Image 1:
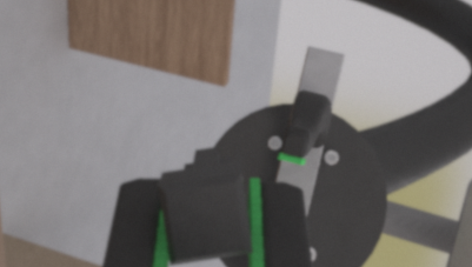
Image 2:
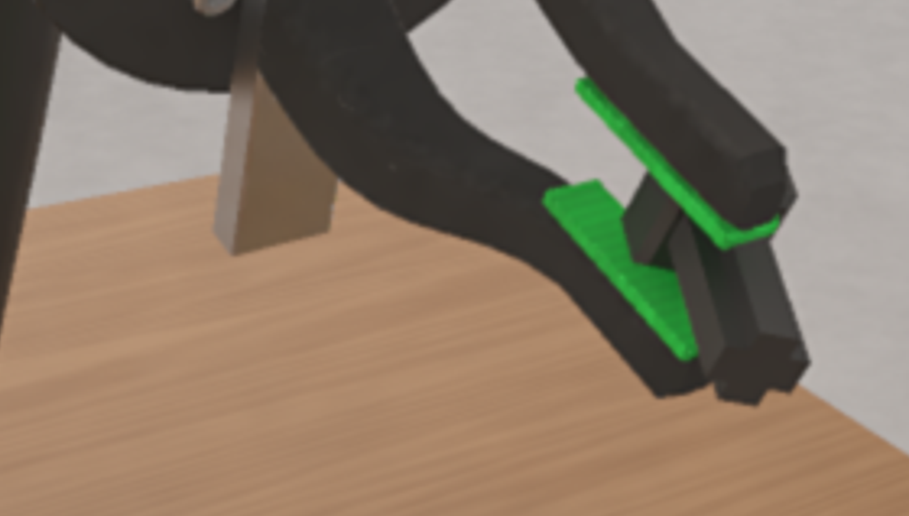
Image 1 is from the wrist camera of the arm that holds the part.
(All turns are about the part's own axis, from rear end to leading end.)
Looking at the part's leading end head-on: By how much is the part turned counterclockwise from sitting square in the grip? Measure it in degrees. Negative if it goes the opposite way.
-11
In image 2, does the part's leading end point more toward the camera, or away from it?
Toward
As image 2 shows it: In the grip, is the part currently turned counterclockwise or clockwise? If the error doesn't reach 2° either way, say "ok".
Clockwise
